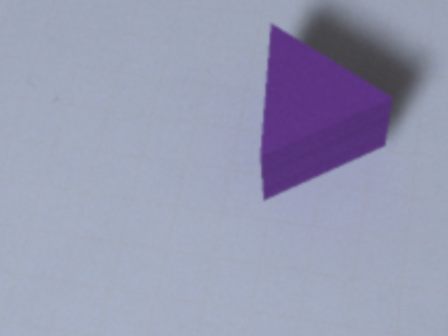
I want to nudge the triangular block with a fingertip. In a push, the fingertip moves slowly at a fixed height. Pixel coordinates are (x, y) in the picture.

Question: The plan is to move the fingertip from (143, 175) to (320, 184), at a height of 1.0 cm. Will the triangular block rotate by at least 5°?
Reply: Yes

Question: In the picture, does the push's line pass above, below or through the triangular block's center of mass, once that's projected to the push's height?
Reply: Below it

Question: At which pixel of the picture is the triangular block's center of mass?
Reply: (307, 115)
